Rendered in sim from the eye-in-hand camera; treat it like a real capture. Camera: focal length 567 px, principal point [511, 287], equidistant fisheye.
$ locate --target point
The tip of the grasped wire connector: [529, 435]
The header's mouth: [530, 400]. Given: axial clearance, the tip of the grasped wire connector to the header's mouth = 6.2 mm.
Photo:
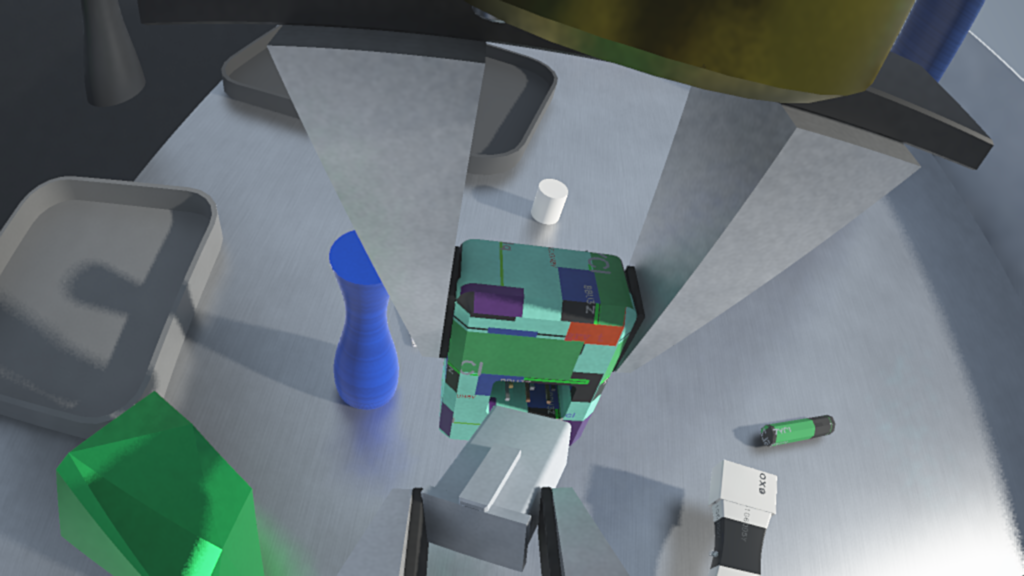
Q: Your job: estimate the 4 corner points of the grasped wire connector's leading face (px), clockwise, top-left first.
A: [493, 403], [571, 422], [566, 466], [491, 447]
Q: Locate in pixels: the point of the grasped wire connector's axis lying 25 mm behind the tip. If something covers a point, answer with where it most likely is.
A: [479, 521]
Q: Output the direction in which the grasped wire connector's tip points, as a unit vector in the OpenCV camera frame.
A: [0.34, -0.34, 0.87]
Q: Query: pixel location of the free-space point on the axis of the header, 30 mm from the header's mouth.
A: [540, 544]
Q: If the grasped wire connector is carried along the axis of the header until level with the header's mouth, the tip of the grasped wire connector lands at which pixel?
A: [528, 409]
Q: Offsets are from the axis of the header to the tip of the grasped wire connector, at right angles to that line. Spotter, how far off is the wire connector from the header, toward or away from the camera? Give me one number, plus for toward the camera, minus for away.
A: -2.9 mm
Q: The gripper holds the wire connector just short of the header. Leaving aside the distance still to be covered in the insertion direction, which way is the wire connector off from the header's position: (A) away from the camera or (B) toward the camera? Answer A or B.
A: A
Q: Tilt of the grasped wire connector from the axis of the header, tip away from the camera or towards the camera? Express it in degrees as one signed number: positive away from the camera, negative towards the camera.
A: 23
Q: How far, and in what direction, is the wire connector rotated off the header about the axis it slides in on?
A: 10 degrees counterclockwise
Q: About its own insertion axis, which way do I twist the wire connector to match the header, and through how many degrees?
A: Clockwise, through 10 degrees.
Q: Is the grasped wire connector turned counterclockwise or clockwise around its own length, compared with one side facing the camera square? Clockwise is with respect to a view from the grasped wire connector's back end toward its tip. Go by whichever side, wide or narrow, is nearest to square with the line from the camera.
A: Counterclockwise
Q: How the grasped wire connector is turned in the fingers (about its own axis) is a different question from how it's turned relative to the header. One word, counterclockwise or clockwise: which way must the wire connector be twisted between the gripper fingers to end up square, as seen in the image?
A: counterclockwise
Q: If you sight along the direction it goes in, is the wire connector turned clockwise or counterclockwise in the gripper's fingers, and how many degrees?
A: Clockwise, 2 degrees
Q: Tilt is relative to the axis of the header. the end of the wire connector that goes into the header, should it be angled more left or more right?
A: left
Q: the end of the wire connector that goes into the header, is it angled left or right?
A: right
